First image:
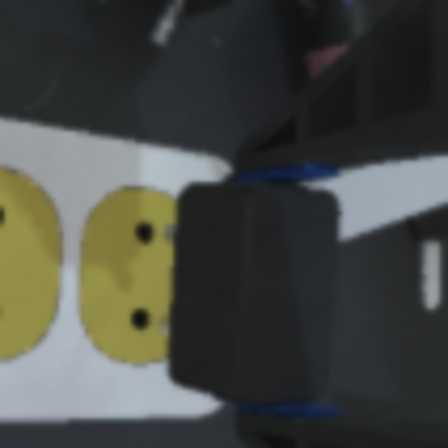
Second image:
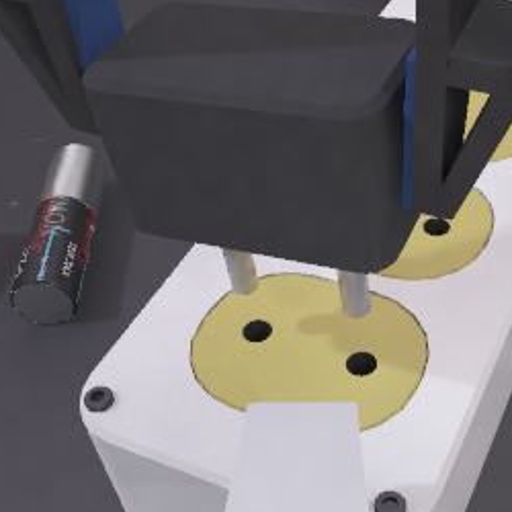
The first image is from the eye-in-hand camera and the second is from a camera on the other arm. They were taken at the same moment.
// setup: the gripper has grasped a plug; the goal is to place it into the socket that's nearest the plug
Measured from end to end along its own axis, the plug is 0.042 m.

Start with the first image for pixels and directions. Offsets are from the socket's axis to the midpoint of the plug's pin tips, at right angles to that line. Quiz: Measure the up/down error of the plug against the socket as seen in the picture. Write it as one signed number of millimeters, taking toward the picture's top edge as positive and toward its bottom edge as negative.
-0.7 mm
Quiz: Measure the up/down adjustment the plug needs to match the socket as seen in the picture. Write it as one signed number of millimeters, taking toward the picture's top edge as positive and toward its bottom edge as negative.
+0.7 mm
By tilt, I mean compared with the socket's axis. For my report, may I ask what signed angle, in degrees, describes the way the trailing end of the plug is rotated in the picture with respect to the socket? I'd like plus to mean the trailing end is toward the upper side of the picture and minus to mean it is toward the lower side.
-4°
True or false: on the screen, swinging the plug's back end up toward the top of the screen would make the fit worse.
False
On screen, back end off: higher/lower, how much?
Lower, 4°
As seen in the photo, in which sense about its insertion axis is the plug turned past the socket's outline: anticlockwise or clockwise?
anticlockwise
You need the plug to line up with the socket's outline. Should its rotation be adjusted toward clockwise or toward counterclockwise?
It should be adjusted toward clockwise.
